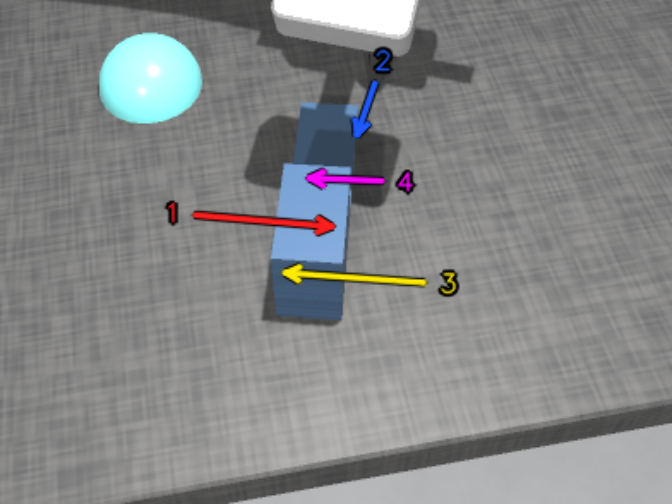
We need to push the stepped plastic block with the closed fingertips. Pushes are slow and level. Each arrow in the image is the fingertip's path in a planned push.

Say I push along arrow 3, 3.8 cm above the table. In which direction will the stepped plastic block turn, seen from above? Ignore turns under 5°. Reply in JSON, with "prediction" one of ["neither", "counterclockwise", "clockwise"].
{"prediction": "clockwise"}
